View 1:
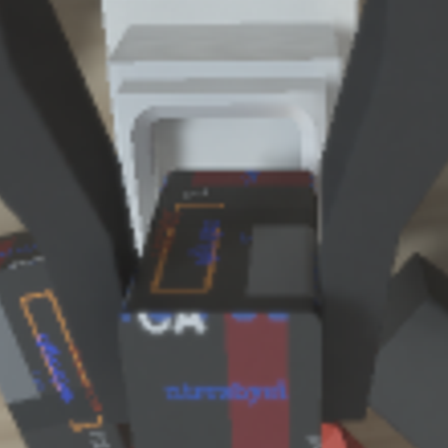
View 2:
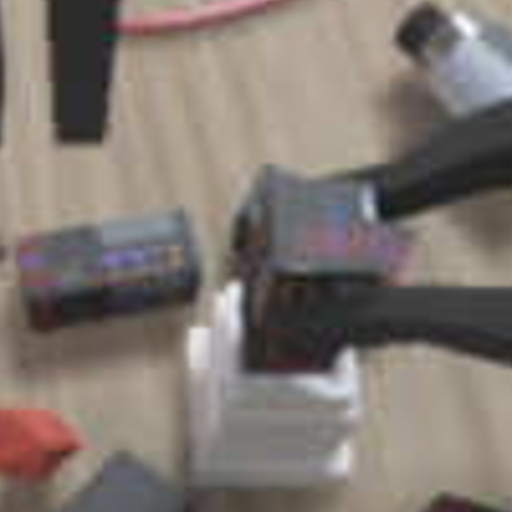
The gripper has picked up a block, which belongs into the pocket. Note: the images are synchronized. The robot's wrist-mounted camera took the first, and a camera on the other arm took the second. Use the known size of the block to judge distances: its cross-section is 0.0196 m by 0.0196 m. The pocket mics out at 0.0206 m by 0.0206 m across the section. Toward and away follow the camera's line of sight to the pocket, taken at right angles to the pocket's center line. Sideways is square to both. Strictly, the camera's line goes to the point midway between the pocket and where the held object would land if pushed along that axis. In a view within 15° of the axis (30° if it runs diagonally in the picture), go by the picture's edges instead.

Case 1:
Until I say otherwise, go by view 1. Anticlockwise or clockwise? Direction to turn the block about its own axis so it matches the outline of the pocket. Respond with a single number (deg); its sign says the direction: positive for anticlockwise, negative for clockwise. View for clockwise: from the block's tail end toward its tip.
0.0
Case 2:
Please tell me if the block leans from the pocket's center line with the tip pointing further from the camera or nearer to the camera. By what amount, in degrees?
0.0°
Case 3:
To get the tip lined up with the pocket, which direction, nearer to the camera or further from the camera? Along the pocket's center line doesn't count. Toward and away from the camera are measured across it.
nearer
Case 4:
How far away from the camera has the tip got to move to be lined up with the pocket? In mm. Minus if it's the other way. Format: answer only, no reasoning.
-3
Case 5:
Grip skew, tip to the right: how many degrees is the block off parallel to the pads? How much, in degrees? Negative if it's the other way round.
0.0
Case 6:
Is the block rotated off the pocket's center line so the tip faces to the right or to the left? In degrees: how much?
0.7° right
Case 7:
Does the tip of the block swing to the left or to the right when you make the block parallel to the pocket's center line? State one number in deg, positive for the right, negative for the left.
-0.7
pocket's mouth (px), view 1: (227, 203)
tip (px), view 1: (243, 247)
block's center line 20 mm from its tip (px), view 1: (236, 307)
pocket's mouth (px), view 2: (292, 340)
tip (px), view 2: (285, 333)
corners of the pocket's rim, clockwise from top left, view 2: (243, 298), (333, 299), (341, 383), (248, 382)
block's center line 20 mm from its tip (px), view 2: (301, 289)
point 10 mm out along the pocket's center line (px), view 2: (300, 320)
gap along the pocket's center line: 8 mm
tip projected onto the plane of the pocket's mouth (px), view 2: (279, 349)
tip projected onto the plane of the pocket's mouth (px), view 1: (245, 226)
